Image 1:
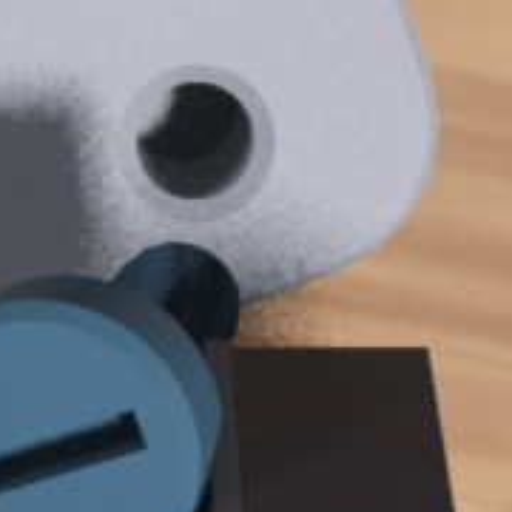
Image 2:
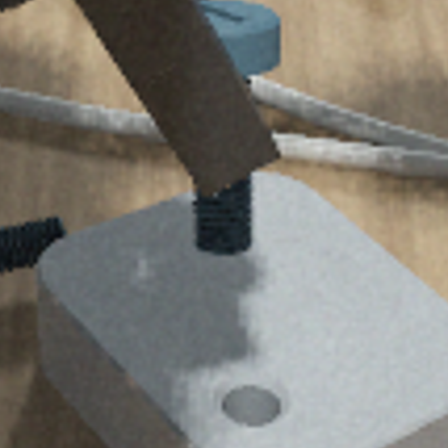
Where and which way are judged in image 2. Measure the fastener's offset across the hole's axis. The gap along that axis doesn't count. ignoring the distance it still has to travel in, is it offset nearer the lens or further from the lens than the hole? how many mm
further from the lens, 1 mm
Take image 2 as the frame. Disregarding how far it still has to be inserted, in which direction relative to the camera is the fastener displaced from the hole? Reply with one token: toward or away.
away
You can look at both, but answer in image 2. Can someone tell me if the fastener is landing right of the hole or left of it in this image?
It's landing left of it.
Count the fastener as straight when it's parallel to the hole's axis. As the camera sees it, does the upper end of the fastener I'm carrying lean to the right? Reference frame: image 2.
No
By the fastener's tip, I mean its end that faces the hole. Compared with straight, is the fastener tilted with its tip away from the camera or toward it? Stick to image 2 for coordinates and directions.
It's tilted with its tip toward the camera.
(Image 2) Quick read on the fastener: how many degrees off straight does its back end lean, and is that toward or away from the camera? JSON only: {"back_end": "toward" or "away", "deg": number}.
{"back_end": "away", "deg": 15}
